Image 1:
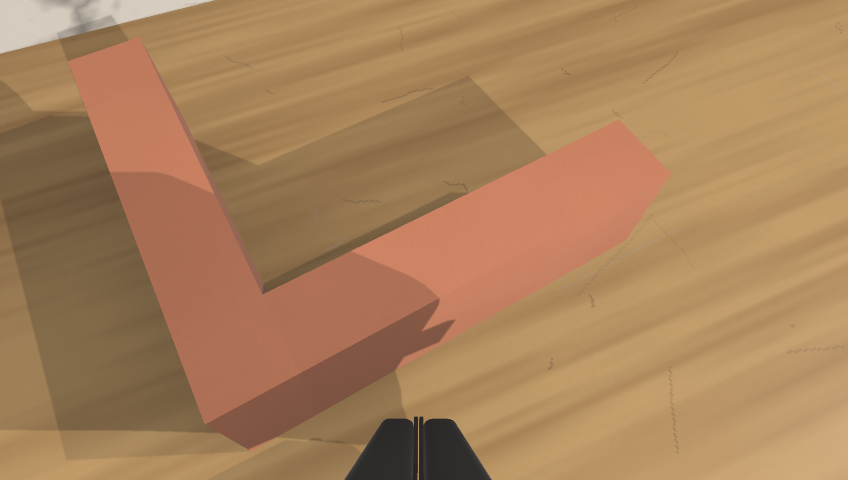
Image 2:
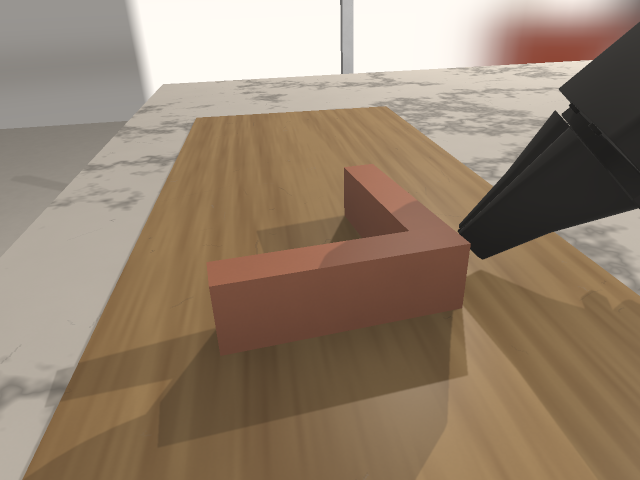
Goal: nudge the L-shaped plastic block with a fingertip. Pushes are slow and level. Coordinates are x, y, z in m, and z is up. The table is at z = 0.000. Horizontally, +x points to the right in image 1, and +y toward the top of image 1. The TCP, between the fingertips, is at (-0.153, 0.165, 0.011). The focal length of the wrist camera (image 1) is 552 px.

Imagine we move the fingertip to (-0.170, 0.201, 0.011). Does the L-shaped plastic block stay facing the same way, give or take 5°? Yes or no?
Yes
